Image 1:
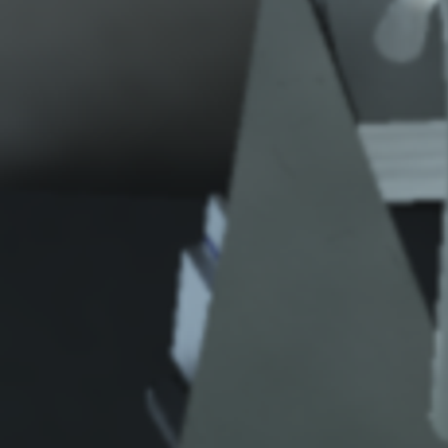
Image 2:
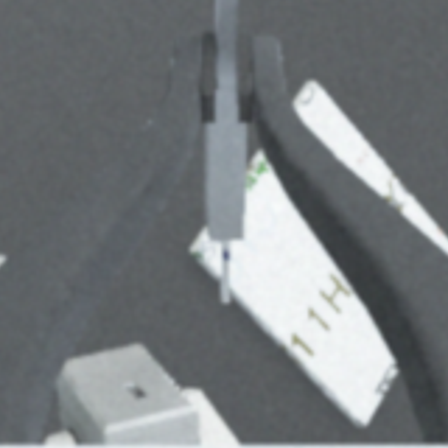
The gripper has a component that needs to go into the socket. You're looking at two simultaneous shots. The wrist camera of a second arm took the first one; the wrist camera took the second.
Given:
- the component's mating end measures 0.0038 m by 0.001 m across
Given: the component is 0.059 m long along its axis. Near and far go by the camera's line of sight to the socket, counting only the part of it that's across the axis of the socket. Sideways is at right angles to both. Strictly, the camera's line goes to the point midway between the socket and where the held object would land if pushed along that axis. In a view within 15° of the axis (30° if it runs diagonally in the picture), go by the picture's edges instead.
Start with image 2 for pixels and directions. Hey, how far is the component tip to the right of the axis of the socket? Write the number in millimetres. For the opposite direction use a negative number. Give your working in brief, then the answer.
Tip at (225, 294), socket at (135, 390)
Gap along the axis ≈ 11.7 mm
Pushed straight in, it lands at (230, 376)
Its miss has a component of 95.2 px to the right
Scale that way ≈ 7.41 px/mm
Offset = 95.2 / 7.41 = 12.8 mm
=> 12.8
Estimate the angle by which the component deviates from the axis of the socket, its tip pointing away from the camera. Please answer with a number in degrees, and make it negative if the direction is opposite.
10
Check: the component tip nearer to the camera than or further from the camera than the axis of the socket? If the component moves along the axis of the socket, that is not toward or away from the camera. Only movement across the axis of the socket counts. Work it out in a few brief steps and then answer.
Image 2: tip at (225, 294), socket at (135, 390)
Image 1: tip at (223, 208), socket at (364, 127)
Let g be the gap along the axis, d the offset away from image 2's camera, and s the offset to the right in image 2
s ≈ 12.8 mm
In image 2 it looks 11.2 mm out along the axis: 0.9 g + 0.44 d - 0.02 s = 11.2
In image 1 it looks 13.0 mm out along the axis: 0.51 g - 0.57 d + 0.64 s = 13.0
Solving: g = 11.7 mm, d = 2.1 mm
=> Further
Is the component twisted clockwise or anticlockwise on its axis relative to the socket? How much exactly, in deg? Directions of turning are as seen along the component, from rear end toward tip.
Clockwise, 20 degrees
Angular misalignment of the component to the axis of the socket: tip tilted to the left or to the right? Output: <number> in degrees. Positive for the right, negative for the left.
-3
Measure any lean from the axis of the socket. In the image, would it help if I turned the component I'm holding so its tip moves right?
Yes
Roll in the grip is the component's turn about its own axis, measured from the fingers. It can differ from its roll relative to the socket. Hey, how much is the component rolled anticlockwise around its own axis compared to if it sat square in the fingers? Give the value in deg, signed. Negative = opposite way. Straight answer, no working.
4
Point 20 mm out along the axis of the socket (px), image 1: (329, 216)
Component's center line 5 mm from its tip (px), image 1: (219, 236)
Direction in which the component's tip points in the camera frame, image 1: [0.03, -0.73, -0.69]
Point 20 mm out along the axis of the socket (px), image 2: (124, 249)
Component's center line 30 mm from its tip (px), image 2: (225, 88)
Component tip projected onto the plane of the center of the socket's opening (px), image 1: (237, 154)
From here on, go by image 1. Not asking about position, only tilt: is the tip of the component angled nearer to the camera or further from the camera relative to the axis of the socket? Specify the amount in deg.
Further, 9 degrees
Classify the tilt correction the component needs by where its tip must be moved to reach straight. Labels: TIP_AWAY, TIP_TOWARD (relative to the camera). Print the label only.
TIP_TOWARD
